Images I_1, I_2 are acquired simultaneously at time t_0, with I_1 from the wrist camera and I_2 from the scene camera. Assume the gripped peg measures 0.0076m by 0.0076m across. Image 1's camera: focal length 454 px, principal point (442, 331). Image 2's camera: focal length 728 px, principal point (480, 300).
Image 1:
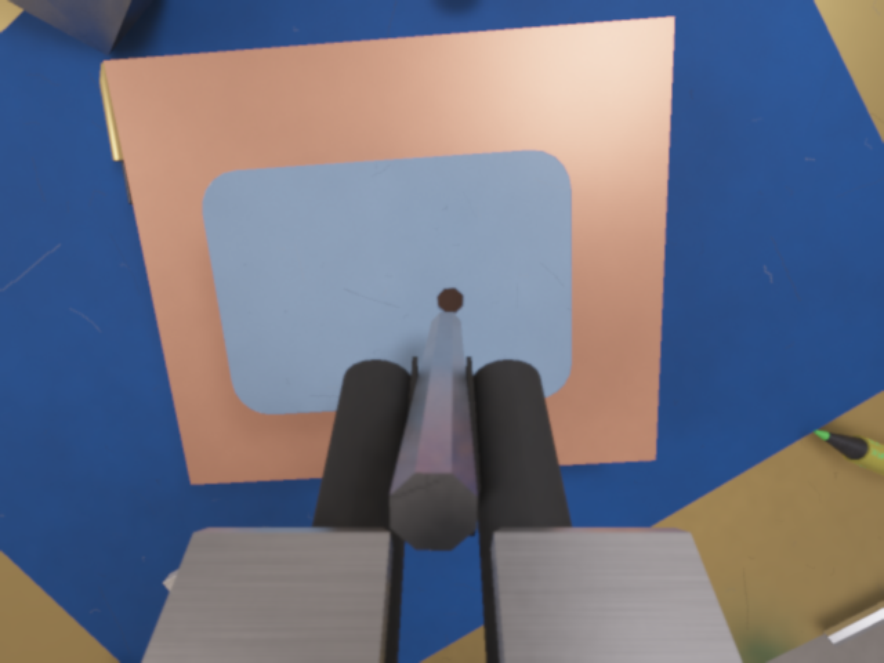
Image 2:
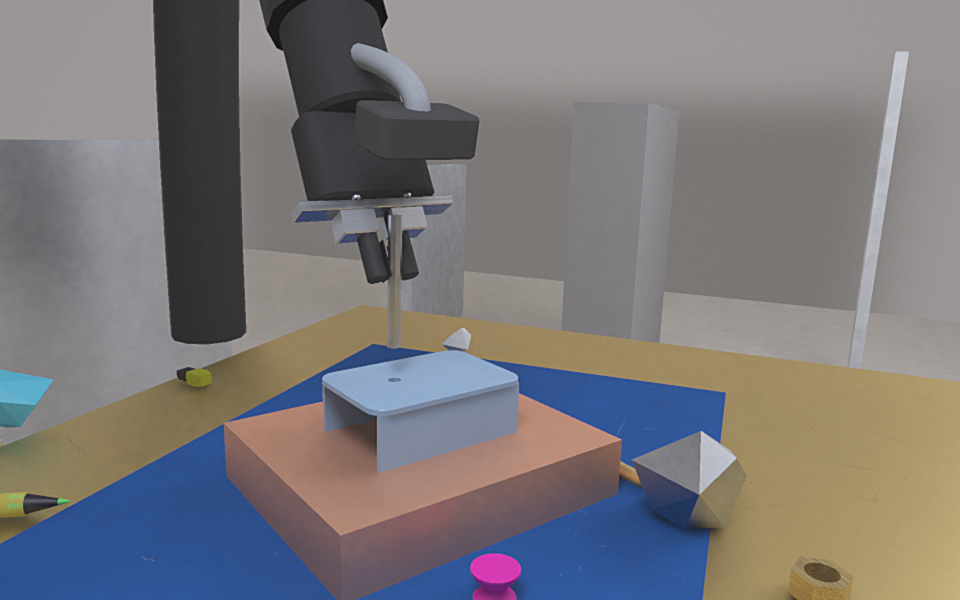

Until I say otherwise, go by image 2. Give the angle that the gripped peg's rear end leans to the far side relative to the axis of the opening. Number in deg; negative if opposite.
-0.2
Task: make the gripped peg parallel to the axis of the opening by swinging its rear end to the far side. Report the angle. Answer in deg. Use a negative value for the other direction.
0.2
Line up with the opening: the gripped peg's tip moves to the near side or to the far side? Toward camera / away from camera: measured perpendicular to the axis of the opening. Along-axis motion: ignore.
near side
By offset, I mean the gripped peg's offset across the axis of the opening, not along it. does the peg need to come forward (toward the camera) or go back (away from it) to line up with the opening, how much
forward, 3.6 mm
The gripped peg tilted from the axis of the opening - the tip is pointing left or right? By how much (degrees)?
0.8° left
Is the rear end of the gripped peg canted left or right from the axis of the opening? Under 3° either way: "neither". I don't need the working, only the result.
neither
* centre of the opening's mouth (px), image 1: (450, 301)
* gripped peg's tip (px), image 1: (446, 326)
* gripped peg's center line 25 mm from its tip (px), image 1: (444, 350)
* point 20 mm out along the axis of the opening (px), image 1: (451, 313)
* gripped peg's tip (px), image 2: (393, 346)
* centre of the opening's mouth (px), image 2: (394, 379)
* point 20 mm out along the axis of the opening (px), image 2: (394, 348)
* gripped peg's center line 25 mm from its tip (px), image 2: (394, 307)
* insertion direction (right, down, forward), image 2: [-0.03, 0.97, 0.23]
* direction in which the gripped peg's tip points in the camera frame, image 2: [-0.04, 0.97, 0.23]
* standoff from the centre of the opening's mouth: 20.1 mm
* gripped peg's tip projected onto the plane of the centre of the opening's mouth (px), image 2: (393, 377)
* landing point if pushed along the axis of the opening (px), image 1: (446, 312)
